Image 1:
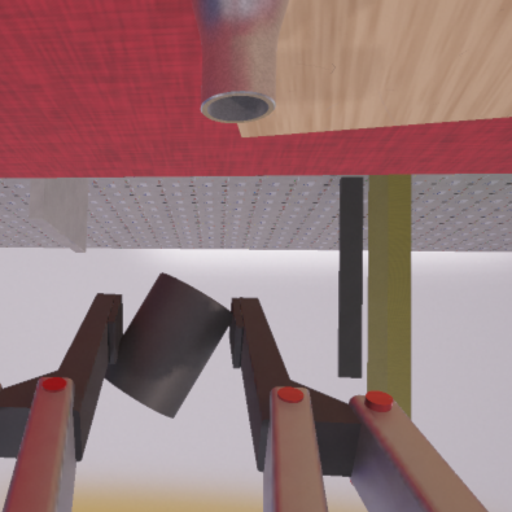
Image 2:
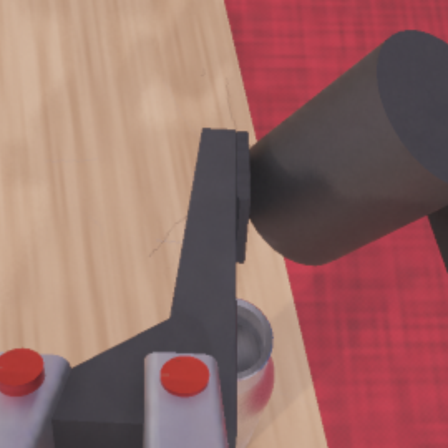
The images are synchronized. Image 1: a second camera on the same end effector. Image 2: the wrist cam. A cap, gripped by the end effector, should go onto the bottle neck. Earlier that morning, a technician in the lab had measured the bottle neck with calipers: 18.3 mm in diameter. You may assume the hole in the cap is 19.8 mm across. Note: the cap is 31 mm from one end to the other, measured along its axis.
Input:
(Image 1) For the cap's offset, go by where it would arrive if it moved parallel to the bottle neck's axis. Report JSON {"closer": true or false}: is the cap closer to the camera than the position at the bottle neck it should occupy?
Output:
{"closer": false}
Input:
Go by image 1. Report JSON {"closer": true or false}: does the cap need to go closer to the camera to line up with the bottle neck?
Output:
{"closer": true}
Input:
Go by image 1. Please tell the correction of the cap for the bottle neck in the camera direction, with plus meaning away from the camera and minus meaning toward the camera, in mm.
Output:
-9.8 mm
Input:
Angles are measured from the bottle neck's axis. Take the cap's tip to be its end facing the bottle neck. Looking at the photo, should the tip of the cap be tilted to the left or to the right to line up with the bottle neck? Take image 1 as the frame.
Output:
To the left.
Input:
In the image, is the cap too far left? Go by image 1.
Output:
Yes
